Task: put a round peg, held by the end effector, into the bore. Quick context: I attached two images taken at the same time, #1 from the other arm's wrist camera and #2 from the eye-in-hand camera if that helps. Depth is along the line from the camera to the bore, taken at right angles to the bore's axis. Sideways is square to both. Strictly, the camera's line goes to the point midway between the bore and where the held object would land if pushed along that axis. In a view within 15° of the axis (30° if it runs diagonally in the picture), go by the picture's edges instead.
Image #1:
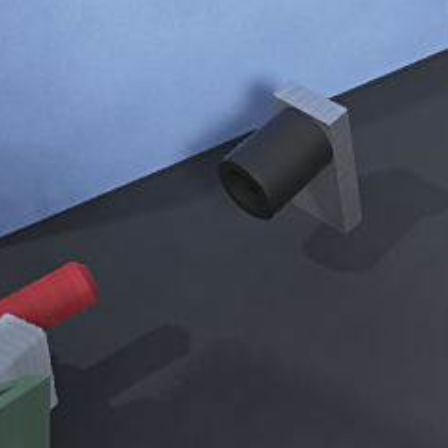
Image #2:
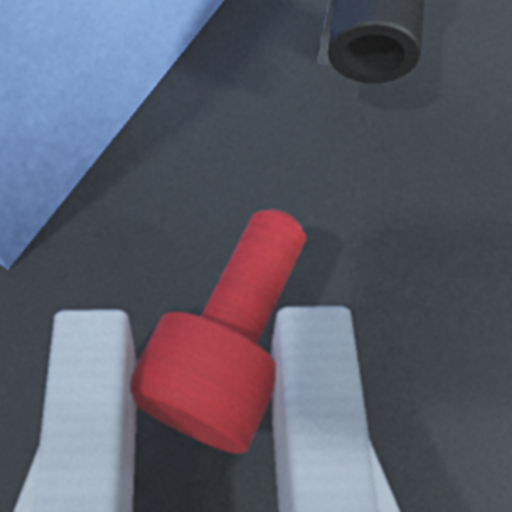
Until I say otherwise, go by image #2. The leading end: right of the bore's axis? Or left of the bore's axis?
Left
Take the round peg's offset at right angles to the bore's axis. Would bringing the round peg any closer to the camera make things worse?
No
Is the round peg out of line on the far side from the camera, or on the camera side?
On the far side from the camera, 2.3 mm.
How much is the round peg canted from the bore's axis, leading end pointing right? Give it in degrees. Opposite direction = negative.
16.1
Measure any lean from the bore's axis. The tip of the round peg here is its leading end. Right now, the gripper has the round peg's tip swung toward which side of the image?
Right
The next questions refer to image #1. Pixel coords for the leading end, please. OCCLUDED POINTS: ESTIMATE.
(90, 278)
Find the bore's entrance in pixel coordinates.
(244, 190)
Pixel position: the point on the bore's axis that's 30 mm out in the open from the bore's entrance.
(141, 281)
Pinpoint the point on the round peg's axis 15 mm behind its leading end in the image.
(22, 316)
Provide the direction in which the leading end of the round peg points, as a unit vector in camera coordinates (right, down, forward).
[0.82, -0.42, 0.40]
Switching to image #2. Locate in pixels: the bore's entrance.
(373, 55)
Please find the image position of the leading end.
(282, 221)
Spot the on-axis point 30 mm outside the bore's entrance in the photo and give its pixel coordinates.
(359, 199)
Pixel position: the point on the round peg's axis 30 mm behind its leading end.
(204, 379)
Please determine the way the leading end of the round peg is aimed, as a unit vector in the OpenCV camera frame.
[0.44, -0.83, 0.34]
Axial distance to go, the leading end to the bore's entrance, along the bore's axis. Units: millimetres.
34.3 mm
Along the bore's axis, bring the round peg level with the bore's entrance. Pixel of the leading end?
(305, 59)
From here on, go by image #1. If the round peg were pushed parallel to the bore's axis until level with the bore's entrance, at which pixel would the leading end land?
(208, 177)
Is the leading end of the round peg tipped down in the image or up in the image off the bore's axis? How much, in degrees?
Down, 12.3°
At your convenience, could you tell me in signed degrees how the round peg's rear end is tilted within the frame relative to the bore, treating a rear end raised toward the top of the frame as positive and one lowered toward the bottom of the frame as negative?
+12.3°
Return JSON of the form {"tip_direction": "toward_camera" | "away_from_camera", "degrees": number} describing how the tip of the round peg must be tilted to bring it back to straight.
{"tip_direction": "away_from_camera", "degrees": 10.6}
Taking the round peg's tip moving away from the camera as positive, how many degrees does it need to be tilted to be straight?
10.6°
